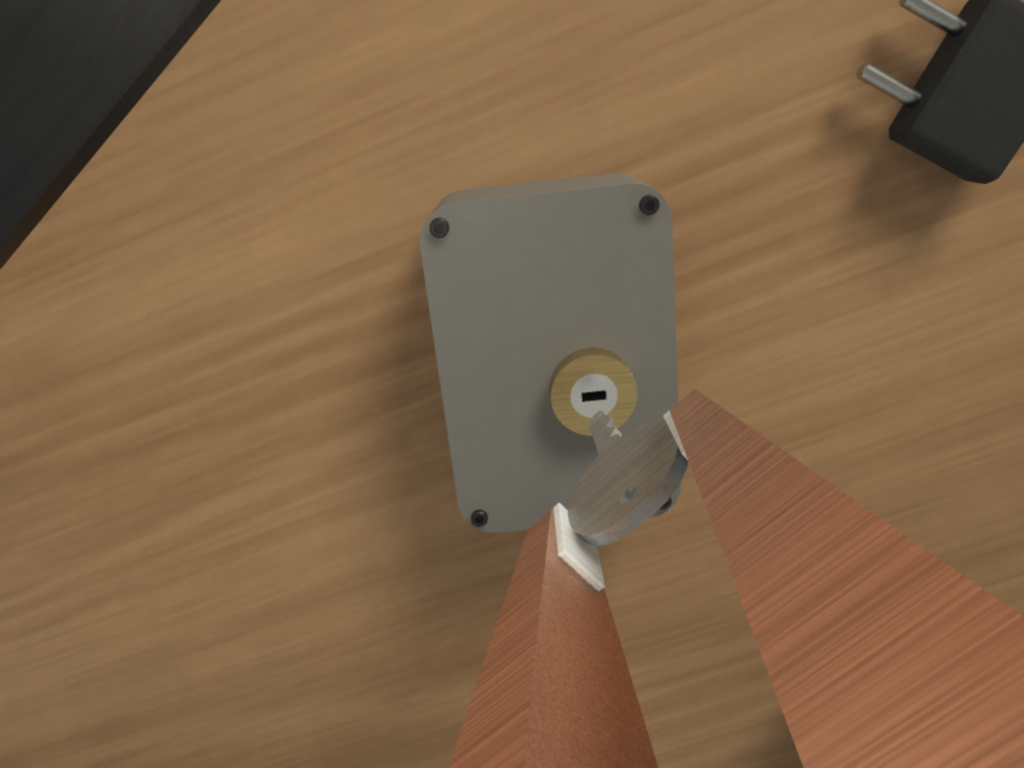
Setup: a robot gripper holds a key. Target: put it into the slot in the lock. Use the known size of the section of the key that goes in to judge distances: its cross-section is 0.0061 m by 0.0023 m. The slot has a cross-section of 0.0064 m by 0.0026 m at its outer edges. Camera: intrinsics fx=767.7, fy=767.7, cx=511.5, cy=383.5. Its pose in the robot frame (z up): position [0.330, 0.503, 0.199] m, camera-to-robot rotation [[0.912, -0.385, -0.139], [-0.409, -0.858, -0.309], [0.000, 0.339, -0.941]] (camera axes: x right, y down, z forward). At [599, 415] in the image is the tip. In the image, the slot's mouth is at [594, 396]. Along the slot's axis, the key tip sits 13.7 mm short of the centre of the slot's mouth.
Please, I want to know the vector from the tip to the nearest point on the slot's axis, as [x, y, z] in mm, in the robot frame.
[0.0, -0.1, 0.0]
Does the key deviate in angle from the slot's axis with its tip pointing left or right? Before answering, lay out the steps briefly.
Tip at [599, 415]
30 mm back along its center line: [621, 471]
If it were straight, that would be at [615, 471]
The difference has a component of 6.0 px right
At about 4.93 px/mm, that's 6.0 / 4.93 = 1.2 mm
Its back end leans asin(1.2 / 30) = 2° that way, so its tip points left
So: Left
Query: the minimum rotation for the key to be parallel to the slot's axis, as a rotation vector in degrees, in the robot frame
[-1, -2, 0]
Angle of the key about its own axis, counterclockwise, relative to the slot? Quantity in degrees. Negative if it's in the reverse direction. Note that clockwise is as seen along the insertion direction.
+38
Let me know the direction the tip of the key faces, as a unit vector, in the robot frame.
[-0.04, 0.02, -1.00]
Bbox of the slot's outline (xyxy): [581, 390, 606, 401]
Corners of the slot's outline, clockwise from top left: [581, 392], [606, 390], [606, 399], [582, 401]
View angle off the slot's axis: 22°
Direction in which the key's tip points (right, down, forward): [-0.04, -0.34, 0.94]
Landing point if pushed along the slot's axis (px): [594, 395]
